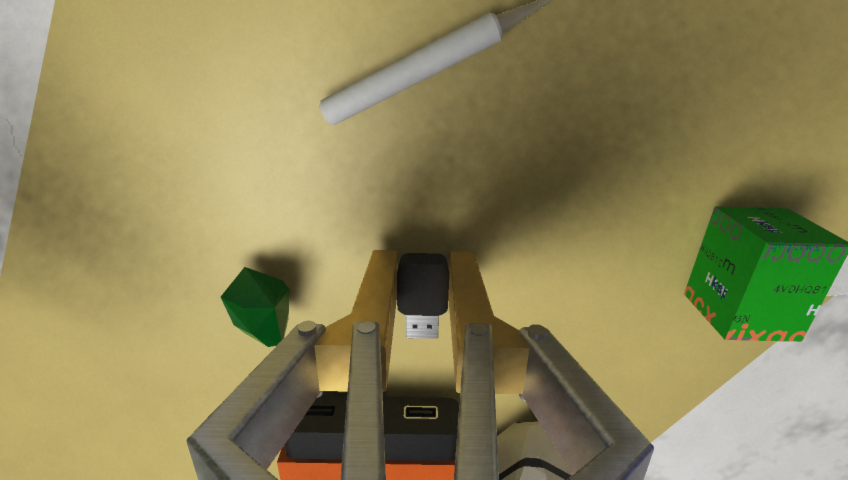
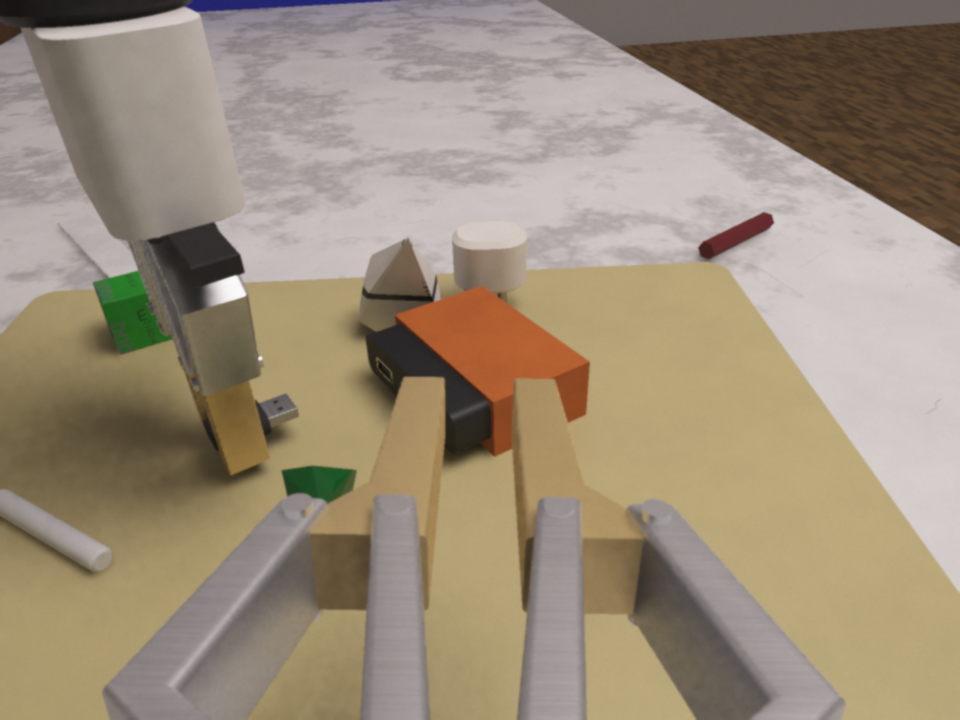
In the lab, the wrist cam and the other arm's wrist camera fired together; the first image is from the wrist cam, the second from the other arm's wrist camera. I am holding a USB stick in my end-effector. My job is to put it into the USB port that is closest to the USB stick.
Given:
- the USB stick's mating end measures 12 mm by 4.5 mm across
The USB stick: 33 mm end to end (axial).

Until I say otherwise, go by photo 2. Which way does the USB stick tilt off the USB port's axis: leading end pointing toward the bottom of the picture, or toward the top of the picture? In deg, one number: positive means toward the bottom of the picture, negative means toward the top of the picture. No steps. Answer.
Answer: 0
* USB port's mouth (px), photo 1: [420, 412]
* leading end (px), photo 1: [422, 334]
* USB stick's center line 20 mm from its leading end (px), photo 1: [422, 290]
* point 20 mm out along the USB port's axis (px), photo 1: [421, 376]
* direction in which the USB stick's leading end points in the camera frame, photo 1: [-0.02, 0.89, 0.46]
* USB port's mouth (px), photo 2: [384, 370]
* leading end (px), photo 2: [292, 404]
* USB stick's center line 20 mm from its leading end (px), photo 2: [243, 423]
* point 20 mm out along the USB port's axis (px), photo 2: [340, 386]
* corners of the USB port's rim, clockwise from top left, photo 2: [377, 358], [391, 372], [392, 382], [378, 368]
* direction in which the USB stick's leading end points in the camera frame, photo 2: [0.84, -0.33, 0.44]
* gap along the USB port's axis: 40.5 mm
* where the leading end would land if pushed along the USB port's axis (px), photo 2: [384, 370]
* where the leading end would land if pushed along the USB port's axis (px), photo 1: [420, 411]
